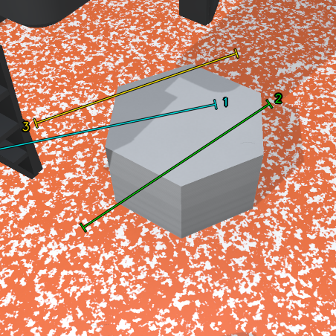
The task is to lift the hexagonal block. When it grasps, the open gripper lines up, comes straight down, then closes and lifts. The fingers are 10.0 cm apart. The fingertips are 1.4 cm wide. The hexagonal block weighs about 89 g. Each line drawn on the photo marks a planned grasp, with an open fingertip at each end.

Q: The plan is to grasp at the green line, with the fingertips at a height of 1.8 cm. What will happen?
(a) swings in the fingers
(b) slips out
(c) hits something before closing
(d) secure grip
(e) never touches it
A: d
